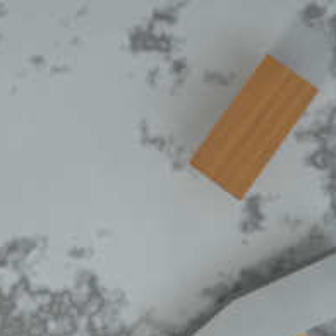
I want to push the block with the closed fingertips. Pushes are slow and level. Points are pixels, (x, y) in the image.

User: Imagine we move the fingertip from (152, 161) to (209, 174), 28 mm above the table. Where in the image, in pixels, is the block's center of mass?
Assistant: (252, 129)

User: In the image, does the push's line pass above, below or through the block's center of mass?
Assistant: Below it

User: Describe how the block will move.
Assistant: It slides, and turns counterclockwise by about 10° (seen from above).
